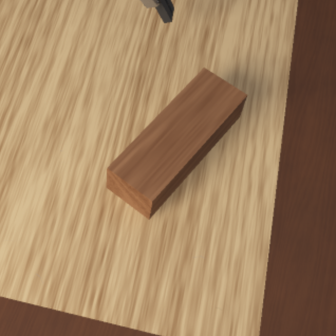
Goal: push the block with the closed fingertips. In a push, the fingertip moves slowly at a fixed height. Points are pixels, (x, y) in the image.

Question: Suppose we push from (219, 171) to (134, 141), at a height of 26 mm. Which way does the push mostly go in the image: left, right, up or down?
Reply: left

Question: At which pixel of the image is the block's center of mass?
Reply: (177, 140)

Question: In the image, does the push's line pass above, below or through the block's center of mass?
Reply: Below it

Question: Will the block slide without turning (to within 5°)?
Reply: No.
